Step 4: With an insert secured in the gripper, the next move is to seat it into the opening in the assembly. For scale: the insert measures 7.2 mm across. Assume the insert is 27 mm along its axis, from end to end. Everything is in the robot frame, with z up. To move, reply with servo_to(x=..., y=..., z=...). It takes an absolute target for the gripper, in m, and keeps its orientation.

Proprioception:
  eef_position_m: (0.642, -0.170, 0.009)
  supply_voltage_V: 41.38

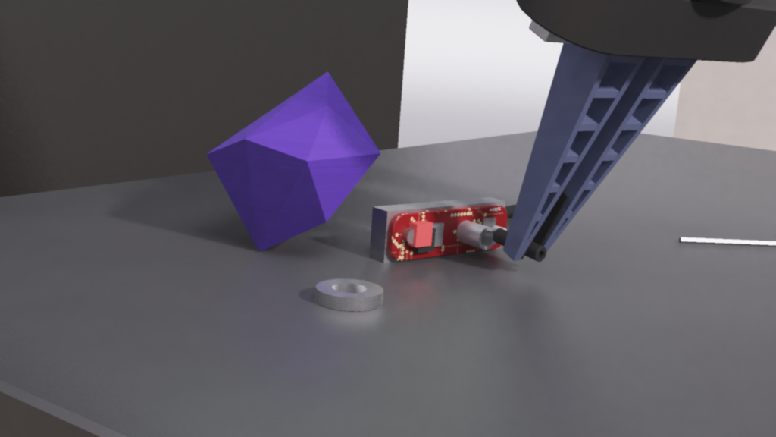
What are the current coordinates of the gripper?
(0.642, -0.170, 0.009)
